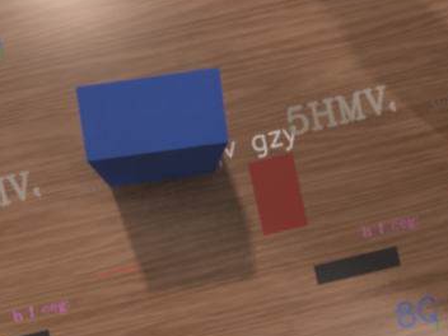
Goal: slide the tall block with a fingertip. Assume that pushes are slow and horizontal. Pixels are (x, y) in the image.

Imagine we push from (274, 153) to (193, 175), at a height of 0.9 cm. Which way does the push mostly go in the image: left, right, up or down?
left

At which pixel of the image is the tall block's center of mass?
(156, 136)

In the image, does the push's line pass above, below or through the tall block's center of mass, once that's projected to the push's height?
Below it

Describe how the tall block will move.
It slides, and turns clockwise by about 20° (seen from above).
